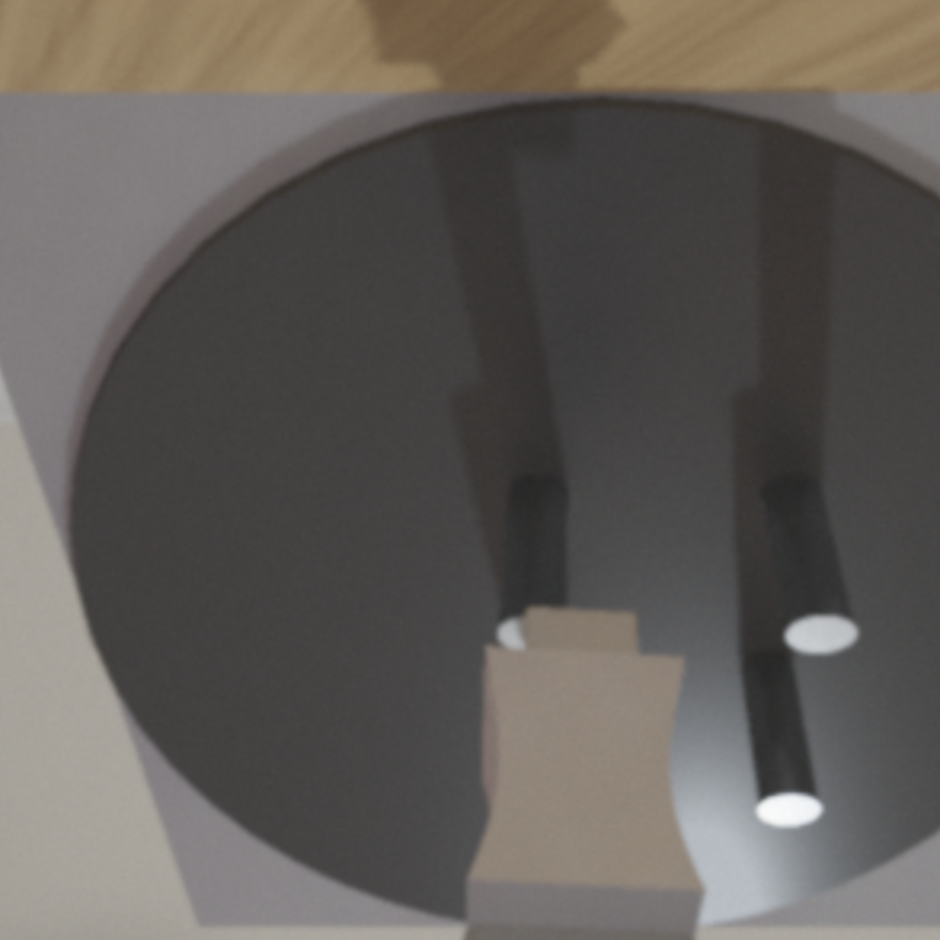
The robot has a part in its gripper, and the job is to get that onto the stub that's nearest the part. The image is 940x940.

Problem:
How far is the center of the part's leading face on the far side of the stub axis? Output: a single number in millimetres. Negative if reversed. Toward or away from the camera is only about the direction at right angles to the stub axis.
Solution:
-1
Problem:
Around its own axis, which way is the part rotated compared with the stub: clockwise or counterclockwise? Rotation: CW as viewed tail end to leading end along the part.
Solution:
clockwise
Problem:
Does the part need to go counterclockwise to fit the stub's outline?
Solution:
Yes
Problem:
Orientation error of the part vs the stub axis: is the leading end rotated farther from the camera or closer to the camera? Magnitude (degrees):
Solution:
0°
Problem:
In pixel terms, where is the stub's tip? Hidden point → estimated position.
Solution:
[532, 634]
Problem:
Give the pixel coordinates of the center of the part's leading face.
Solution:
[578, 641]
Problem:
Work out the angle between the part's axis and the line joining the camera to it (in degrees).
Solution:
41°
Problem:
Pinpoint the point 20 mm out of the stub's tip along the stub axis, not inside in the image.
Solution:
[528, 743]
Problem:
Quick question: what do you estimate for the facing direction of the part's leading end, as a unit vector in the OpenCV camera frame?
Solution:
[0.00, -0.70, 0.71]
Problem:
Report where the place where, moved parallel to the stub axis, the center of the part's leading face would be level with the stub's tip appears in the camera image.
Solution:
[578, 632]
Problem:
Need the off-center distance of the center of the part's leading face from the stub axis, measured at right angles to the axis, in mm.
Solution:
6 mm
